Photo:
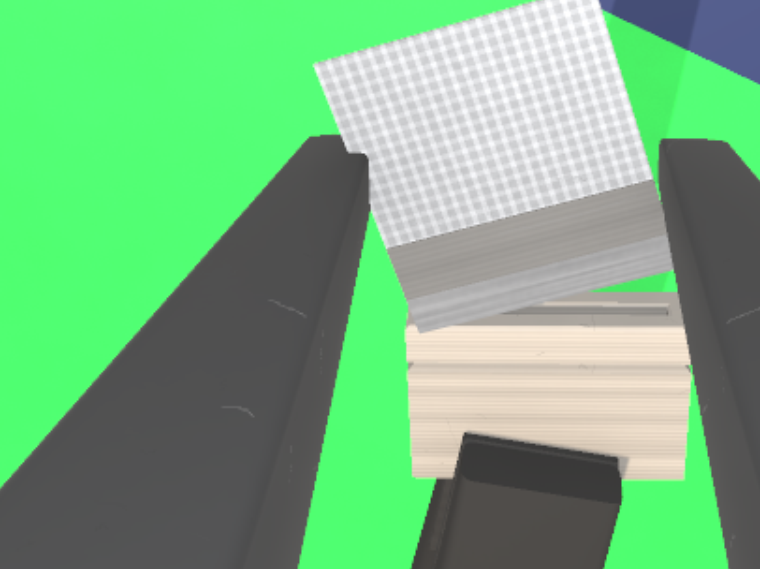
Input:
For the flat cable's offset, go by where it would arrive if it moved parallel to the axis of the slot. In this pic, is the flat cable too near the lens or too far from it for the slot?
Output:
Too near
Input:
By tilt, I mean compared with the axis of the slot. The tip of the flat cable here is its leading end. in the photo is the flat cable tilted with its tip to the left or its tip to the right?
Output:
right
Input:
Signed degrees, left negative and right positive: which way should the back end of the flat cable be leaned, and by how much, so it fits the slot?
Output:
+17°
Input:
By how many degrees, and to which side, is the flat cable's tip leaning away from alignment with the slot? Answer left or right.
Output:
17 degrees, right
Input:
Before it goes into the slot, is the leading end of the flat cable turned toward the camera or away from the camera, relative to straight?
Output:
toward
